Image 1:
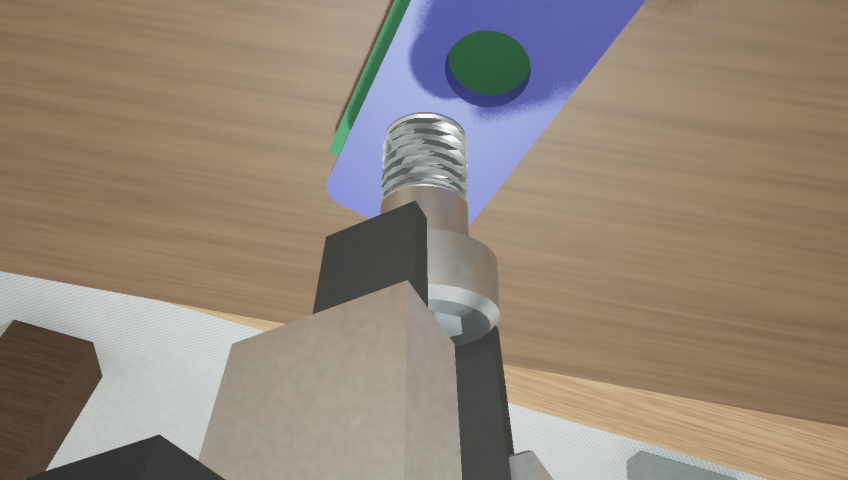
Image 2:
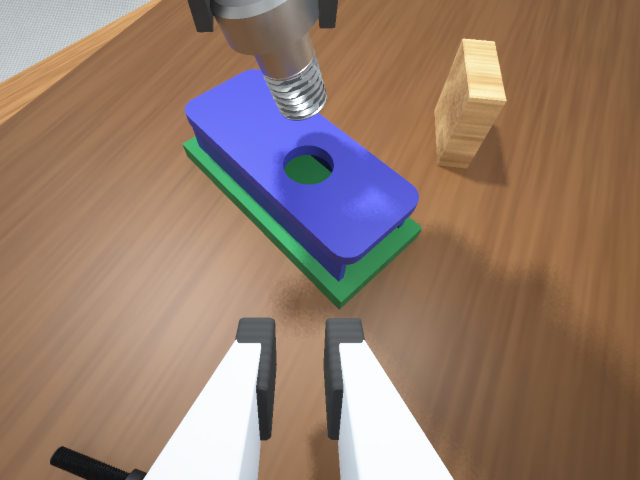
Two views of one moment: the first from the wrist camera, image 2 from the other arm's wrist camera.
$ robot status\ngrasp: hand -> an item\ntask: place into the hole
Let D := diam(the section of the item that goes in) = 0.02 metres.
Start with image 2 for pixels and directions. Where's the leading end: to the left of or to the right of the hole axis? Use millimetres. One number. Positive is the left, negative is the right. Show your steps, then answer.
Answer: Leading end at [303, 103], hole at [308, 164]
Gap along the axis ≈ 19.5 mm
Pushed straight in, it lands at [303, 139]
Its miss has a component of 5.4 px to the left
Scale that way ≈ 2.35 px/mm
Offset = 5.4 / 2.35 = 2.3 mm
=> 2.3

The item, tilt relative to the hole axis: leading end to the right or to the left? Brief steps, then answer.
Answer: Leading end at [303, 103]
30 mm back along its center line: [277, 33]
If it were straight, that would be at [303, 27]
The difference has a component of 26.3 px to the left
At about 3.13 px/mm, that's 26.3 / 3.13 = 8.4 mm
Its back end leans asin(8.4 / 30) = 16° that way, so its leading end points to the right
=> Right

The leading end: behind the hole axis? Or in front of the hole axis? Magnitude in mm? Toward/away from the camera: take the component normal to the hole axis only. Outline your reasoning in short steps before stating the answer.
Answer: Image 2: leading end at [303, 103], hole at [308, 164]
Image 1: leading end at [425, 137], hole at [487, 70]
Let g be the gap along the axis, d the offset away from image 2's camera, and s the offset to the right in image 2
s ≈ -2.3 mm
In image 2 it looks 23.5 mm out along the axis: 0.65 g + 0.76 d + 0.01 s = 23.5
In image 1 it looks -11.6 mm across the axis (right is positive): -0.89 d - 0.46 s = -11.6
Solving: g = 19.6 mm, d = 14.2 mm
=> Behind, 14.2 mm

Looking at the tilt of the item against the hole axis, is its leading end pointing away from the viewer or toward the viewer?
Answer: Away
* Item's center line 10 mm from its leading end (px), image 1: [424, 171]
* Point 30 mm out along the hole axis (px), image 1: [473, 144]
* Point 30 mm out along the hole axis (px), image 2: [309, 106]
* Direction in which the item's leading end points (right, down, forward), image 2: [0.26, 0.44, 0.86]
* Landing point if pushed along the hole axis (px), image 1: [437, 92]

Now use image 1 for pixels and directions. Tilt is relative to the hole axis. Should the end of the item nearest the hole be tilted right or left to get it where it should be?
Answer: right

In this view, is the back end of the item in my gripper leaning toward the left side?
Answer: No
